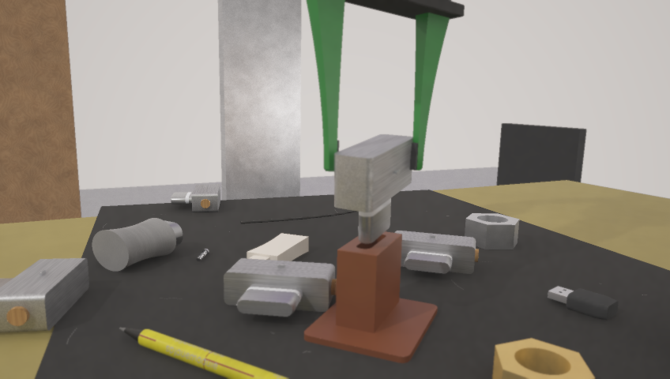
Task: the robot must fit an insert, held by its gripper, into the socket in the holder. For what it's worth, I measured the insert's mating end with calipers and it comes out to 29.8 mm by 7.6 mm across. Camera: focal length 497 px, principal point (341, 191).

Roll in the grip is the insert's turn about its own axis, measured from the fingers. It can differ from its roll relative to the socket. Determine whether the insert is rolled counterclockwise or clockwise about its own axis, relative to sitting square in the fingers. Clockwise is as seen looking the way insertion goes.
counterclockwise

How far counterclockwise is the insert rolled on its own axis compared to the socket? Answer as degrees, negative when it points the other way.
-3

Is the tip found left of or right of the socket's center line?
right

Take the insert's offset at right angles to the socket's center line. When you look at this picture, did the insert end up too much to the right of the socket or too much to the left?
right

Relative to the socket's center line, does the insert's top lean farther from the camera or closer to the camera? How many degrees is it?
6° closer

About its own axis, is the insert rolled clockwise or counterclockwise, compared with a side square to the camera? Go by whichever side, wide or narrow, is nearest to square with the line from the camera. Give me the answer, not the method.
clockwise
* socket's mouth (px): (371, 241)
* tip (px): (374, 233)
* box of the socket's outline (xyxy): [356, 233, 385, 248]
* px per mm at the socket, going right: 2.0
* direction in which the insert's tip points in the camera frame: [-0.01, 0.96, 0.29]
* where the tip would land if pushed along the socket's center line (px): (374, 242)
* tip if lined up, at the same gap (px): (372, 232)
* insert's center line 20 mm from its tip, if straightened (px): (376, 195)
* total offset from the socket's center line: 2.3 mm
